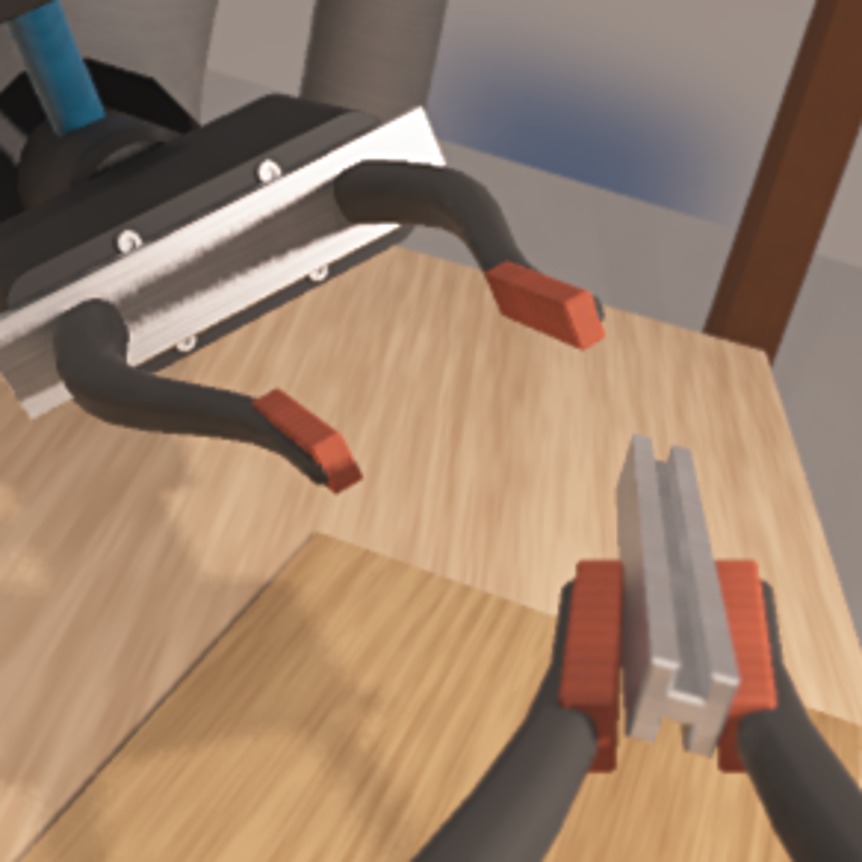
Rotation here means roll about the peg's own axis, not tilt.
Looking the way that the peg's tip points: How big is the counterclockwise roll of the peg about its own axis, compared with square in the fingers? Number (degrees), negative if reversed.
-17
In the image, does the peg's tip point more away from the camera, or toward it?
away
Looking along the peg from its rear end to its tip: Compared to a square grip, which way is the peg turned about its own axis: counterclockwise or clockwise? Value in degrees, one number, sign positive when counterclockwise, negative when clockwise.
-17
